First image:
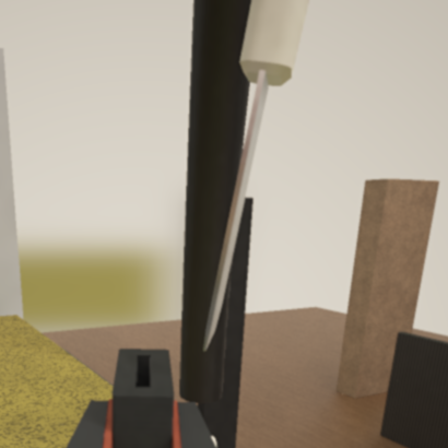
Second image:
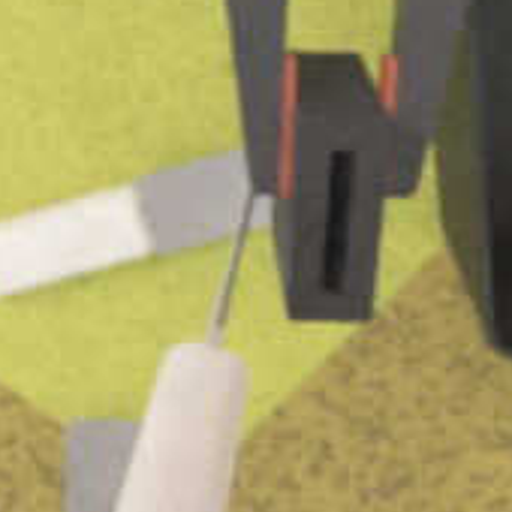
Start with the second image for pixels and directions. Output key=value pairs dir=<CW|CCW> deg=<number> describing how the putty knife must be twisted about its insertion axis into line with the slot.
dir=CCW deg=13.9
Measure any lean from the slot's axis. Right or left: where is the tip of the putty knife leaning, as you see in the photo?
right
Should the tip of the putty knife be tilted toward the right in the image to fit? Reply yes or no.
no
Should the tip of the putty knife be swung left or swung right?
It should be swung left.
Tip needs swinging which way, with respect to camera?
Toward the camera.
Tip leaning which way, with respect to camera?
Away from the camera.
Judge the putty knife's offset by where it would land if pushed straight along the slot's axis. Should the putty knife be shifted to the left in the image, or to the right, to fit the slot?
It should be shifted to the right.
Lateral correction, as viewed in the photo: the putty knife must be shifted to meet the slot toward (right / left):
Right
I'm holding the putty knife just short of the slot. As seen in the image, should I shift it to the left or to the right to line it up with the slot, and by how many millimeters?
To the right, 19.2 mm
